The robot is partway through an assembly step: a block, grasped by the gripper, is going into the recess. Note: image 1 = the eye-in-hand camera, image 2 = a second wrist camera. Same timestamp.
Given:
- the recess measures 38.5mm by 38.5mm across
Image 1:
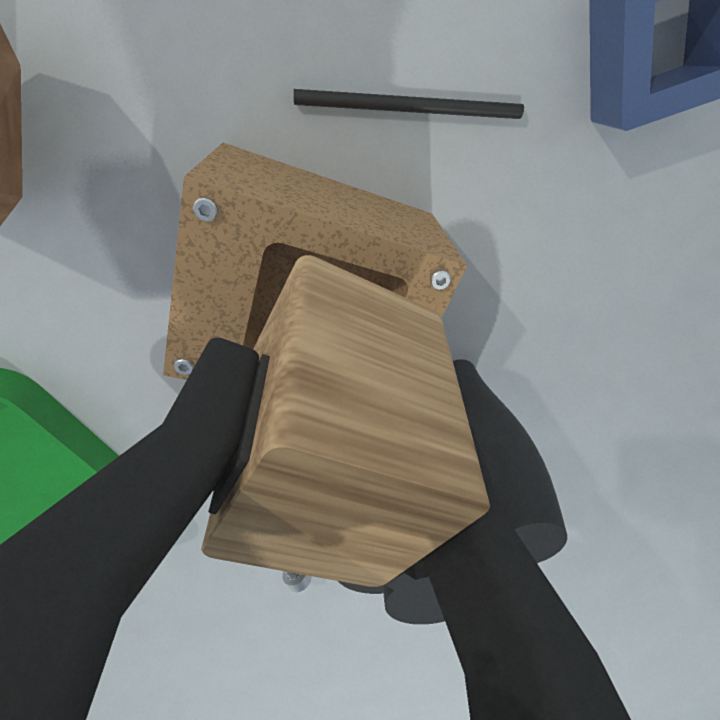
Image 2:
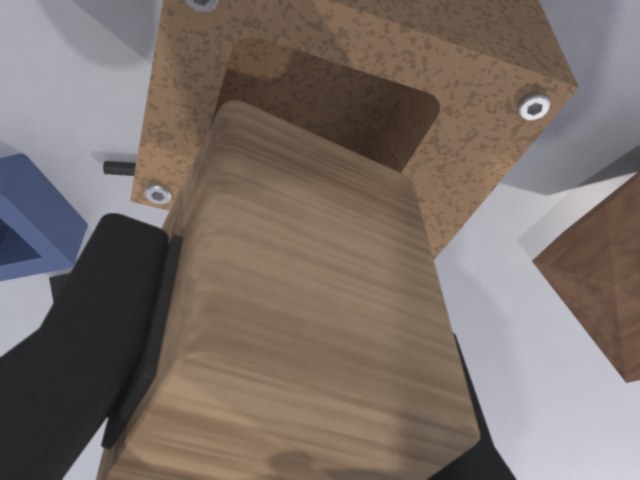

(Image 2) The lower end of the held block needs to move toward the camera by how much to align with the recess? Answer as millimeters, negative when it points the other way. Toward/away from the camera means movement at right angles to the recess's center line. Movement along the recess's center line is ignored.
+3.8
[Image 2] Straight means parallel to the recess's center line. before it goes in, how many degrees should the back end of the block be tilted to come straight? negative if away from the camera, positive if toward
-8°
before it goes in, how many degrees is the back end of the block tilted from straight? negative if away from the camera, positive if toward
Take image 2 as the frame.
+8°
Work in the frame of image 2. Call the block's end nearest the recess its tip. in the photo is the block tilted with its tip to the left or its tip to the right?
left
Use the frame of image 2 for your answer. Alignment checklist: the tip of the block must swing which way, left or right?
right
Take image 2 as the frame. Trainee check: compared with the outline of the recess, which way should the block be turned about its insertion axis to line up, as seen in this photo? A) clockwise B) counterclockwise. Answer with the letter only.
B
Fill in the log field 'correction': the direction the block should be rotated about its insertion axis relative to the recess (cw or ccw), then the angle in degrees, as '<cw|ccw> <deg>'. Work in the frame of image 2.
ccw 9
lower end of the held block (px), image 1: [341, 341]
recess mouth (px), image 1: [321, 324]
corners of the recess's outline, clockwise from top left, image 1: [266, 238], [412, 281], [365, 391], [238, 363]
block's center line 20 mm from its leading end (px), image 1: [340, 402]
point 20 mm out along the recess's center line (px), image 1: [321, 367]
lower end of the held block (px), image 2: [280, 216]
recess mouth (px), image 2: [310, 148]
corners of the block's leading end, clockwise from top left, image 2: [226, 92], [420, 181], [319, 305], [151, 248]
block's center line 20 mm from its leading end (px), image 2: [278, 298]
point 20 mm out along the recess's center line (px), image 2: [307, 225]
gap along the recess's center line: 14.6 mm
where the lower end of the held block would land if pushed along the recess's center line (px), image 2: [284, 161]
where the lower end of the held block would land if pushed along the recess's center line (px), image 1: [339, 312]
